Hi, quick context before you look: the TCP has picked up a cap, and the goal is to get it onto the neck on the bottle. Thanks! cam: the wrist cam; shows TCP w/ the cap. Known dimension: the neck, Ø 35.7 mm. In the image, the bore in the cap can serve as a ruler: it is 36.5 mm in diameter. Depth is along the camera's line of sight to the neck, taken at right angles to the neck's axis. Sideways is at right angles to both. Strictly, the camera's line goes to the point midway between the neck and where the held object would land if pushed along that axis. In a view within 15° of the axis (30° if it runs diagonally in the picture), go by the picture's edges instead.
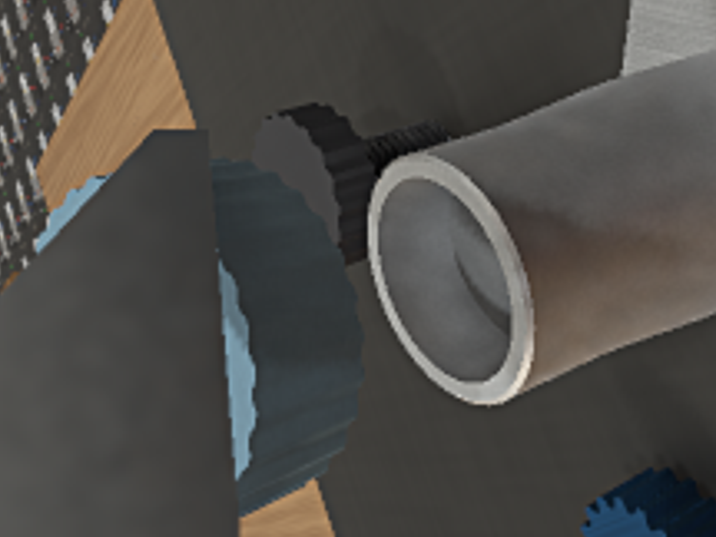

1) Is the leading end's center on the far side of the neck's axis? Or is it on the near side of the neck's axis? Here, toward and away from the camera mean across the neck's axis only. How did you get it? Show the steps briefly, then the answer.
Leading end at (236, 322), neck at (439, 279)
Gap along the axis ≈ 33.5 mm
Pushed straight on, it lands at (446, 244)
Its miss has a component of 19.2 px to the near side
Scale that way ≈ 4.04 px/mm
Offset = 19.2 / 4.04 = 4.8 mm
=> near side
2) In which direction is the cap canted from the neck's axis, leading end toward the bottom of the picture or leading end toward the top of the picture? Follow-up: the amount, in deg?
down, 2°
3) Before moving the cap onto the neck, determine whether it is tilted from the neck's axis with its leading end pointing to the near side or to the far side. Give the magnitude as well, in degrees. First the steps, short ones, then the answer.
If it were straight, the cap would be seen about 67° from end-on
It's seen about 47° from end-on
Its tail end leans 67 - 47 = 20° to the near side, so its leading end points to the far side
=> far side, 20°
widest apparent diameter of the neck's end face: 255 px
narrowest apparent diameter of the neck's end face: 136 px
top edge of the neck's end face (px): (395, 164)
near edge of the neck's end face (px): (509, 254)
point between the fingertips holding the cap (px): (186, 309)
